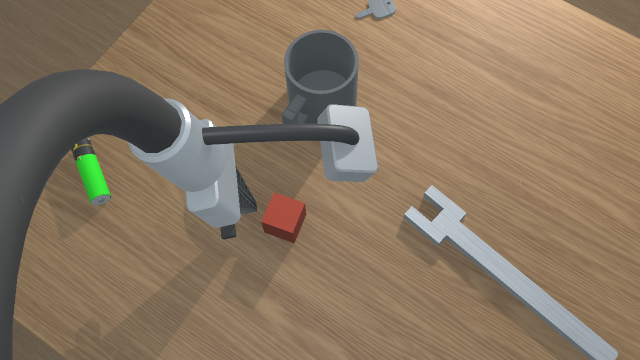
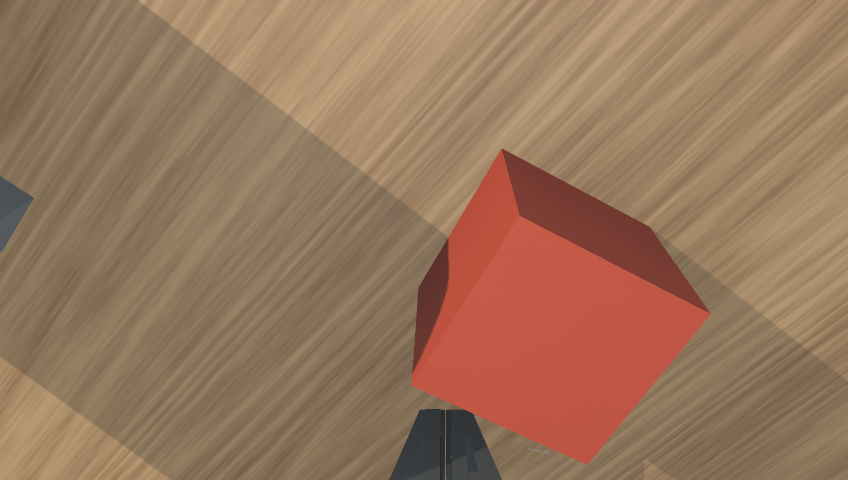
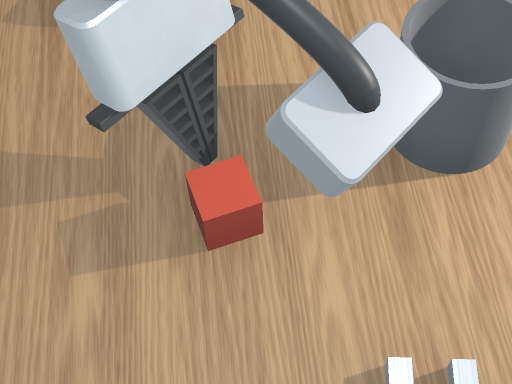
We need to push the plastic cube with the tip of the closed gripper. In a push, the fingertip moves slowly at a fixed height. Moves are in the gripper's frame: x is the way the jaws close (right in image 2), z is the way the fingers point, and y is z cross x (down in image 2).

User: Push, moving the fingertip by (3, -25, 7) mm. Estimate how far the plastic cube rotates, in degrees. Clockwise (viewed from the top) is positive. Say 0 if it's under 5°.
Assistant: 12
